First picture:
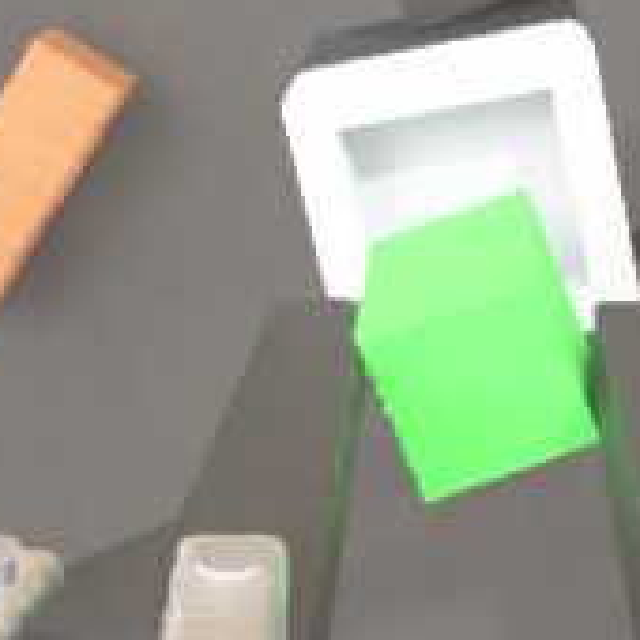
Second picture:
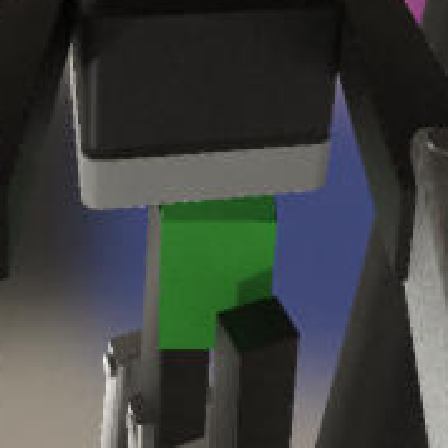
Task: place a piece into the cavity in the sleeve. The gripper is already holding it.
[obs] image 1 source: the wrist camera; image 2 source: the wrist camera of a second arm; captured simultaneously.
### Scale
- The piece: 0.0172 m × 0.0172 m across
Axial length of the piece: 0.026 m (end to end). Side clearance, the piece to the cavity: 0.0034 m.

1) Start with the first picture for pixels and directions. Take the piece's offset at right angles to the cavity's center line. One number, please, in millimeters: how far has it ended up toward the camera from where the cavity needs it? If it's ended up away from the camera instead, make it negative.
-4.8 mm

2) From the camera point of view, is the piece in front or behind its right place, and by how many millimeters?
Behind, 4.8 mm

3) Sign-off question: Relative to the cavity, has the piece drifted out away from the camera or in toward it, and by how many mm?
Out away from the camera, 4.8 mm

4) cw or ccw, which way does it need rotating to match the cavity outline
cw

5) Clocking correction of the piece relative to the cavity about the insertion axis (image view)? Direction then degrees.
CW 9 deg

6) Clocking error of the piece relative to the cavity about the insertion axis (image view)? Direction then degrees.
CCW 9 deg

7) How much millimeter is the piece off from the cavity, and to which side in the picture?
1.1 mm to the right

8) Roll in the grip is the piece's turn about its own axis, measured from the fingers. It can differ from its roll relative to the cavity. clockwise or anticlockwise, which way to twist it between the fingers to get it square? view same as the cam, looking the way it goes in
clockwise

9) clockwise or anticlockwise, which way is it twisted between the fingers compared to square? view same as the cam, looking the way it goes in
anticlockwise

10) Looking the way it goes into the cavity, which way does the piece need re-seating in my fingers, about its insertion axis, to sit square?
Clockwise
